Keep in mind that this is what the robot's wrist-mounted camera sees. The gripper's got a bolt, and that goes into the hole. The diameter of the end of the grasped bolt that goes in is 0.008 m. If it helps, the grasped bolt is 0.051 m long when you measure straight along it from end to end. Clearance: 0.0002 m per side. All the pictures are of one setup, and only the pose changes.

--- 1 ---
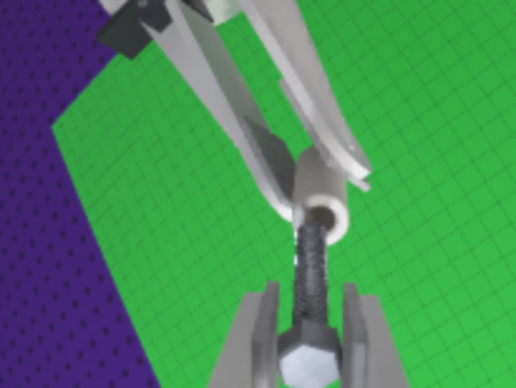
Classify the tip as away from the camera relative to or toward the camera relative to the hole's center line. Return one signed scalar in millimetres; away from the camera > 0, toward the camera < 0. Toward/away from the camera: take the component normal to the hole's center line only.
-0.2

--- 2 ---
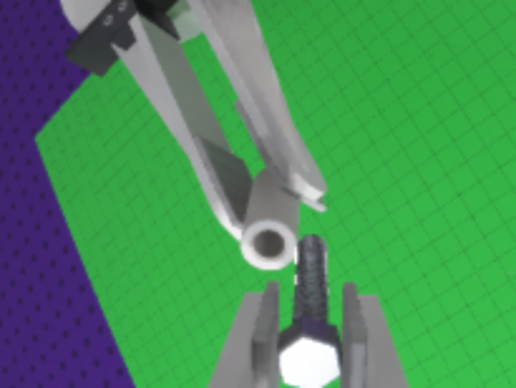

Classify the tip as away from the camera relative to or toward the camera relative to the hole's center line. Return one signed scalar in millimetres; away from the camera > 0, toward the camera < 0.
-2.7

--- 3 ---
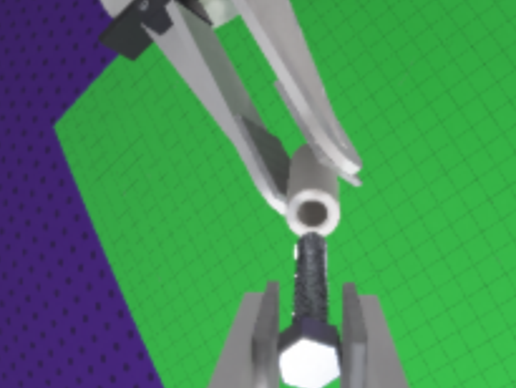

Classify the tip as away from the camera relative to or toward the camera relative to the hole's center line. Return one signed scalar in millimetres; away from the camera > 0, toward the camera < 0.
0.0

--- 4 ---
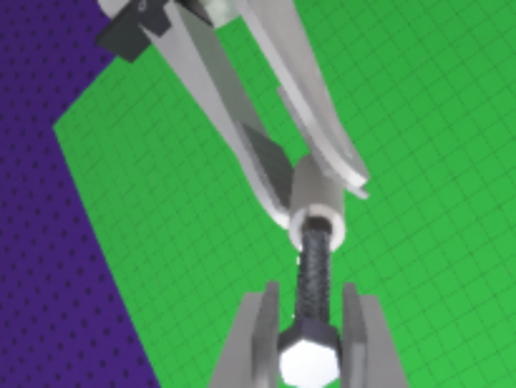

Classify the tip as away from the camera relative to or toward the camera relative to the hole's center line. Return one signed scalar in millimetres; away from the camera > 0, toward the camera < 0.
-0.1

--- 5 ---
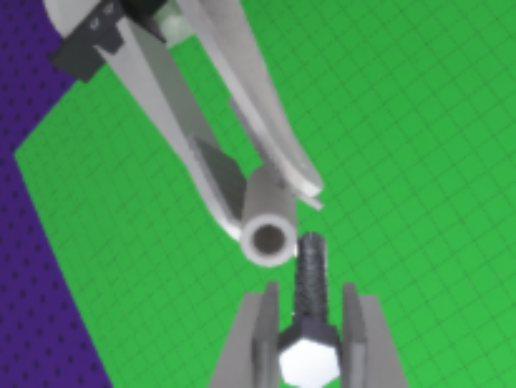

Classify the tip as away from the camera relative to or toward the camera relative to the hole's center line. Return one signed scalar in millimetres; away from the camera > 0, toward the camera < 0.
0.6

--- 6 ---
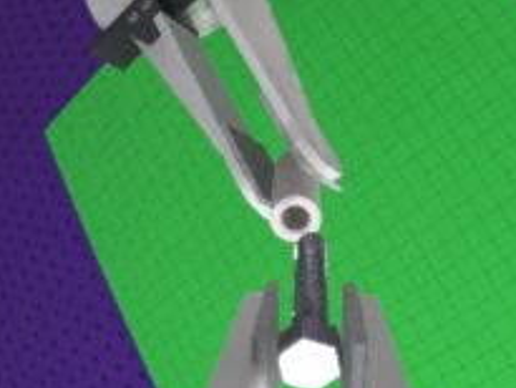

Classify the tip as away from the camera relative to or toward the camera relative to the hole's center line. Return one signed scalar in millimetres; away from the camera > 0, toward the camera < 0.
-6.3

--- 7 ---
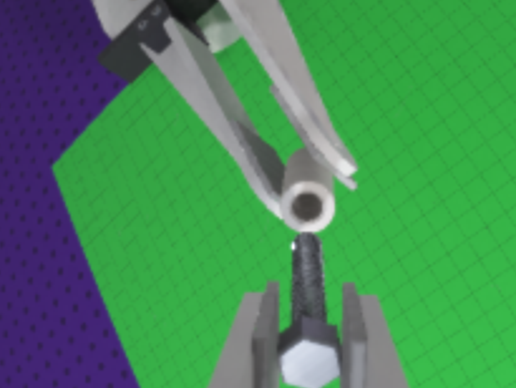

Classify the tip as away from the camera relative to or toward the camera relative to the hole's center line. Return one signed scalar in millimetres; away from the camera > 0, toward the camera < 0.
4.6

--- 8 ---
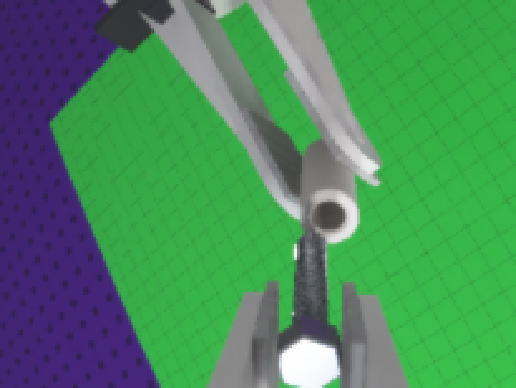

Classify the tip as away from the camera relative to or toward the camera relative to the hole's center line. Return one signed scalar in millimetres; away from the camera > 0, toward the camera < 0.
7.6
